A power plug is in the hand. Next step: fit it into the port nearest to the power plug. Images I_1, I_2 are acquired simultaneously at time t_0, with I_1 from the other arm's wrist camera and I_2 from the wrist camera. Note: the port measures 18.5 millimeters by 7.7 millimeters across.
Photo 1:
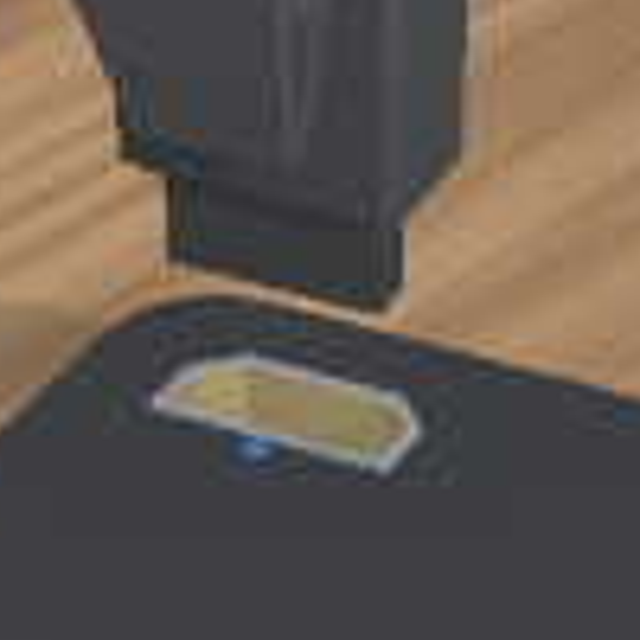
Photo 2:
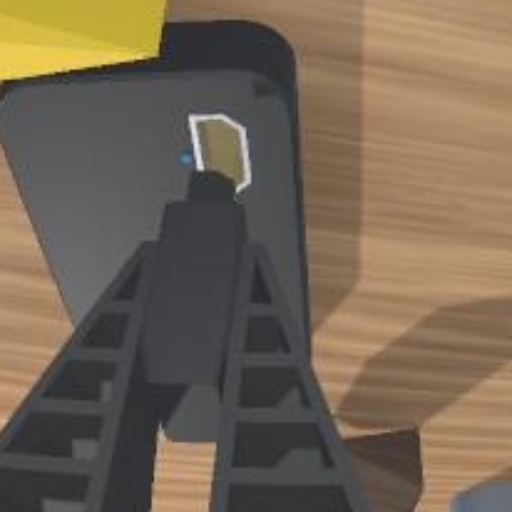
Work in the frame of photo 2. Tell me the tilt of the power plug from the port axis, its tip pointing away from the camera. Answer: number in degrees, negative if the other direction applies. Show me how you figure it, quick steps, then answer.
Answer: If it were straight, the power plug would be seen about 47° from end-on
It's seen about 48° from end-on
Its rear end leans 48 - 47 = 1° away from the camera, so its tip points toward the camera
Answer: -1
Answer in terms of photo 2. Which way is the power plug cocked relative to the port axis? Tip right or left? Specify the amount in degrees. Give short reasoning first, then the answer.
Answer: Tip at (218, 205)
30 mm back along its center line: (198, 348)
If it were straight, that would be at (205, 348)
The difference has a component of 6.9 px left
At about 6.52 px/mm, that's 6.9 / 6.52 = 1.1 mm
Its rear end leans asin(1.1 / 30) = 2° that way, so its tip points right
Answer: Right, 2 degrees
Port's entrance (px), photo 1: (294, 406)
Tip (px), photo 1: (294, 267)
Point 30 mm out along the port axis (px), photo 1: (293, 63)
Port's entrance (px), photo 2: (222, 156)
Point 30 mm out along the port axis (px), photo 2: (209, 285)
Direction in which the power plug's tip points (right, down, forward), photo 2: [0.00, -0.70, 0.72]
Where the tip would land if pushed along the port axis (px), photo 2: (223, 156)
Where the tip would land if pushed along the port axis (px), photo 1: (294, 405)
